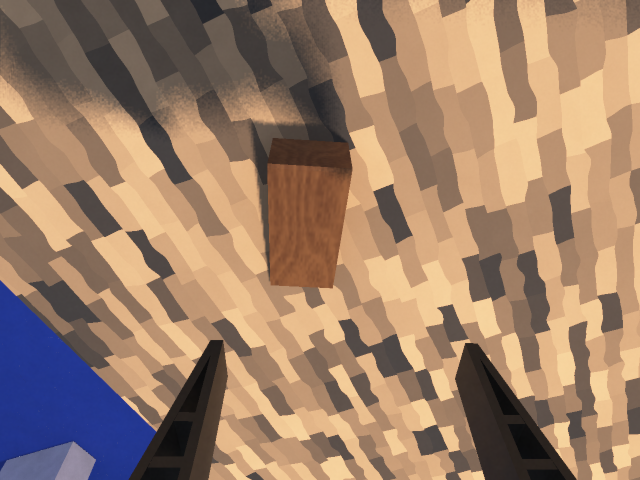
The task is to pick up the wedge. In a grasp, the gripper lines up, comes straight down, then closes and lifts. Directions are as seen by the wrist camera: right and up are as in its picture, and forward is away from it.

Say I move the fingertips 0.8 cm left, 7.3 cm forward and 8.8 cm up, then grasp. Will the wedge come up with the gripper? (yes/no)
no

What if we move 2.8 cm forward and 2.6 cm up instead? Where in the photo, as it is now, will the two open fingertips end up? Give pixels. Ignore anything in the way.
(242, 261) and (434, 264)

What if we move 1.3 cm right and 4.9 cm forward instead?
(286, 325) and (455, 327)

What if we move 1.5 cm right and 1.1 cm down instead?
(278, 399) and (512, 401)

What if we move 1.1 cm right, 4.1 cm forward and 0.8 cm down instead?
(277, 350) and (454, 352)

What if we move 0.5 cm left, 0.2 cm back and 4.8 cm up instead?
(205, 185) and (444, 190)

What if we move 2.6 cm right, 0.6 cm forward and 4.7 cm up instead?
(319, 191) and (541, 196)
